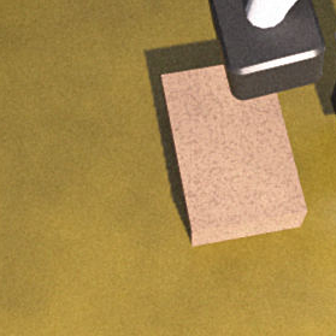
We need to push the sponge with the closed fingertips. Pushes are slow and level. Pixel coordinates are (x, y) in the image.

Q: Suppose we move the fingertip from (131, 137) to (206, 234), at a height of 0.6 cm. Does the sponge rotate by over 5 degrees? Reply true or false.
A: true
